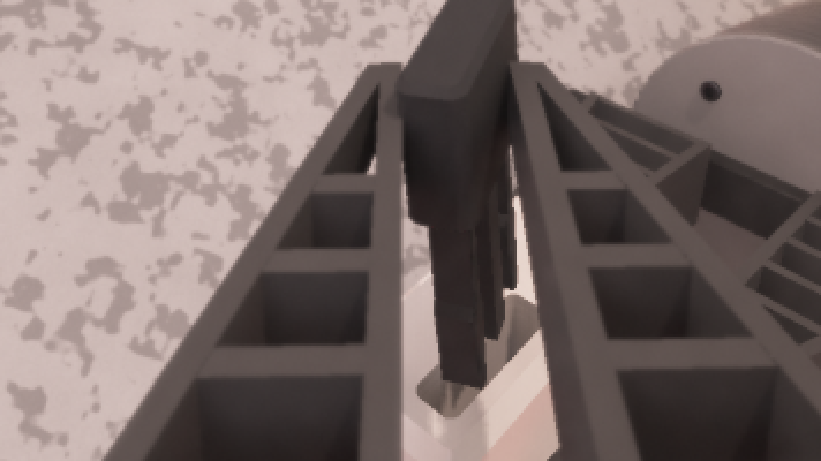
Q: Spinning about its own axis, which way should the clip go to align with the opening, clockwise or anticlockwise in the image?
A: It should go clockwise.
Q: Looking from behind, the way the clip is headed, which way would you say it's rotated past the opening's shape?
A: Counterclockwise.
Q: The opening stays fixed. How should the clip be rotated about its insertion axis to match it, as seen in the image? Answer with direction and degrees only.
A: clockwise 22.8 degrees
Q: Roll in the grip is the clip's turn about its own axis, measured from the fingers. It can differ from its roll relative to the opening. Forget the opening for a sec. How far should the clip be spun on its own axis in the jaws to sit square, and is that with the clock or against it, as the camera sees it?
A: 20.4 degrees against the clock
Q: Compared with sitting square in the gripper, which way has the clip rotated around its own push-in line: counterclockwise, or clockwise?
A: It has rotated clockwise, by 20.4 degrees.
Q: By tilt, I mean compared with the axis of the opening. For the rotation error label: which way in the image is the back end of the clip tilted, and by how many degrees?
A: Left, 2.6°
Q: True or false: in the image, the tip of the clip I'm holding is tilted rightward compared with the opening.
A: True
